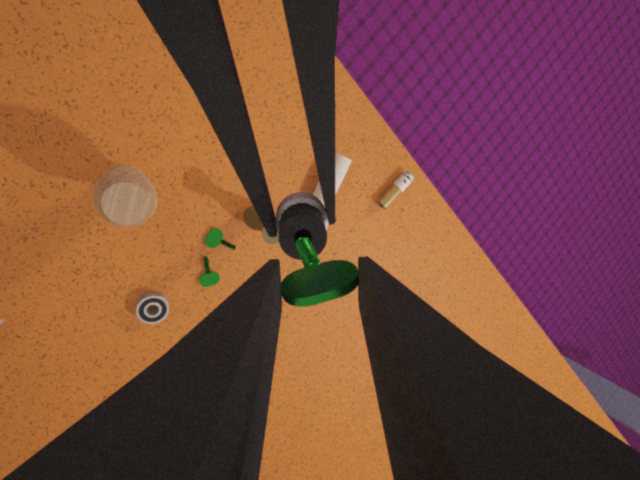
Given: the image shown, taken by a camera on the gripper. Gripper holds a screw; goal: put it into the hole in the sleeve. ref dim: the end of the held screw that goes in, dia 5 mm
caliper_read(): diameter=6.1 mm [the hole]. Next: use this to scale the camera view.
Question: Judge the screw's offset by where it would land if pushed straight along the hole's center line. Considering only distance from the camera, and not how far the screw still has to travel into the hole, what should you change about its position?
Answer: Move it closer to the camera
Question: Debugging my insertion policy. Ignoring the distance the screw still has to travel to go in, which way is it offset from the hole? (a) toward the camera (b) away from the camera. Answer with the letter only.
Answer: b
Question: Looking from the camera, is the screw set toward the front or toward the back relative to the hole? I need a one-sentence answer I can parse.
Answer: It is set toward the back.
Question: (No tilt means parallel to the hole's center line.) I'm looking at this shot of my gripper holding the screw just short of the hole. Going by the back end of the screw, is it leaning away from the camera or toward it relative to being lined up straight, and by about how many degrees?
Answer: Away from the camera, 4°
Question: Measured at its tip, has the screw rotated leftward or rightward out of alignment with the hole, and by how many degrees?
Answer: Leftward, 8°
